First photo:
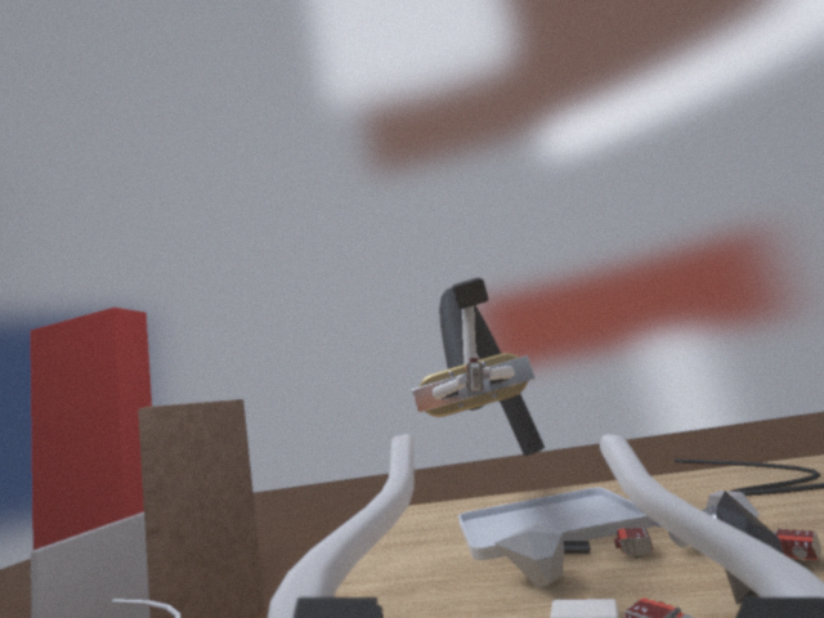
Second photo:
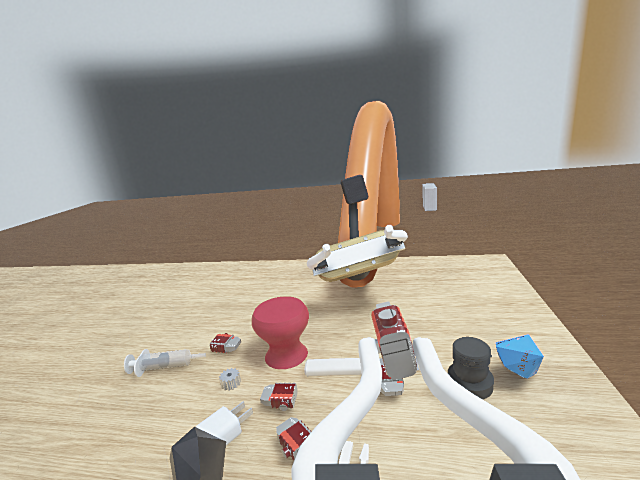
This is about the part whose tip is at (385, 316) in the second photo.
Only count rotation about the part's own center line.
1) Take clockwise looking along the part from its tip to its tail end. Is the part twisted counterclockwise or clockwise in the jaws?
Clockwise
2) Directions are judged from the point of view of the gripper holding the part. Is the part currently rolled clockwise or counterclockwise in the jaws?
Counterclockwise
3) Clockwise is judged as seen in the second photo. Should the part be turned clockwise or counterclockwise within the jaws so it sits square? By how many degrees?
15.4° clockwise
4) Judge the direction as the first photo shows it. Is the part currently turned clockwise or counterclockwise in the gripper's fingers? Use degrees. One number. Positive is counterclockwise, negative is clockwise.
-15.4
